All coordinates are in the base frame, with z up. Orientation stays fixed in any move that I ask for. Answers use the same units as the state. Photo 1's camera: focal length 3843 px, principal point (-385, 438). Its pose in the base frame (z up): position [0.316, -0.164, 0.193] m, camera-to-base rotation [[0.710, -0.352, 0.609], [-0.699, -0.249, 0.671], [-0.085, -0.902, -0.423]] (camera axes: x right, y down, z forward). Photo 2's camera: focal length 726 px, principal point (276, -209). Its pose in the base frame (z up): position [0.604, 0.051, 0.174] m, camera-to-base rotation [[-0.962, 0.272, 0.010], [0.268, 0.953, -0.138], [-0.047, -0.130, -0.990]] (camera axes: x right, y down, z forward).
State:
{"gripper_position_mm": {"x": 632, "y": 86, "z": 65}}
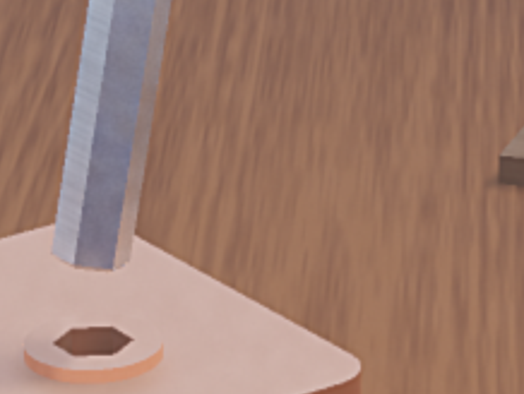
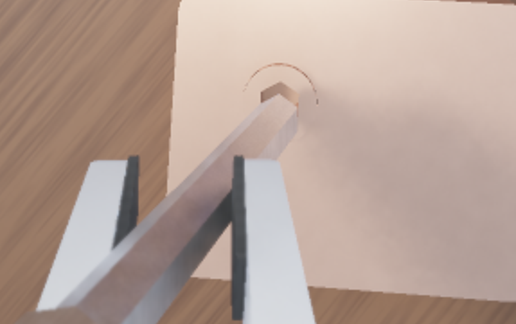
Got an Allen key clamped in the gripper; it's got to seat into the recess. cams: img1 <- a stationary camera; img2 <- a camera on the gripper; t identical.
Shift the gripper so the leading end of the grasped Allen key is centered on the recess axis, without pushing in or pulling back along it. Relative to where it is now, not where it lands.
{"x": 1, "y": 0, "z": 0}
